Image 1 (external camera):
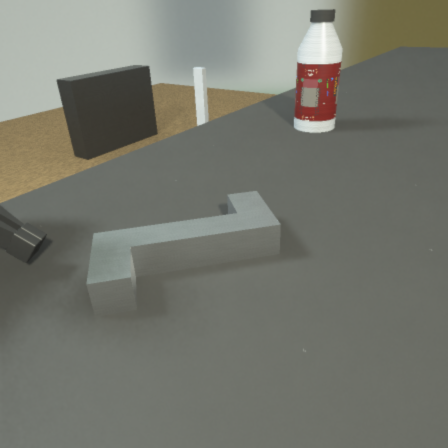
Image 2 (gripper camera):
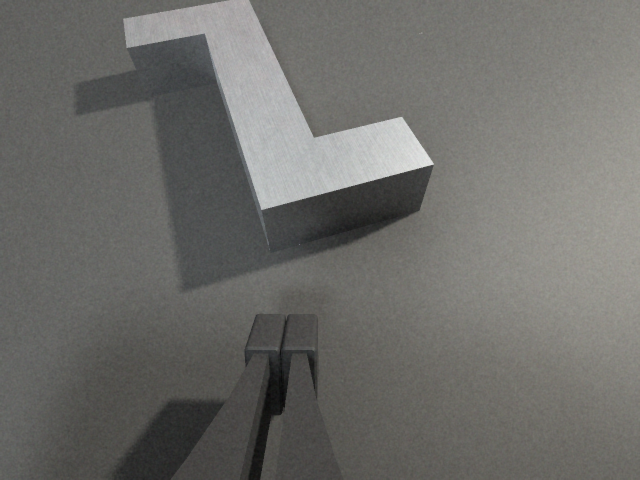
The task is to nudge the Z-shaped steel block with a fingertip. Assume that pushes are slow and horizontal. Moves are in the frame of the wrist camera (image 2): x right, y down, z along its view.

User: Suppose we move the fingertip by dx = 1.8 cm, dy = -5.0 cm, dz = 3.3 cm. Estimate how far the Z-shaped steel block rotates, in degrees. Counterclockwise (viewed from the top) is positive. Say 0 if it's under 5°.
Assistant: 9

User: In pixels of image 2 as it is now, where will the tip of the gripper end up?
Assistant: (346, 175)

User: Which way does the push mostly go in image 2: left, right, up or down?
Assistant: up

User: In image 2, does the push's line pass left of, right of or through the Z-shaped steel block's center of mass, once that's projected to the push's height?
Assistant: Right of it
